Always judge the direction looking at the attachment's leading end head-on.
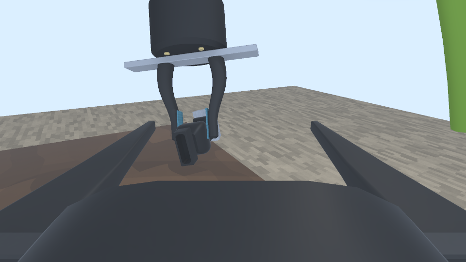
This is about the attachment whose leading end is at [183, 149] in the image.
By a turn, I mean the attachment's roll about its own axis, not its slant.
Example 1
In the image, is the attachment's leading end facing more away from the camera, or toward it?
Toward
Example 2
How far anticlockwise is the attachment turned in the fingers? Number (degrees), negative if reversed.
4
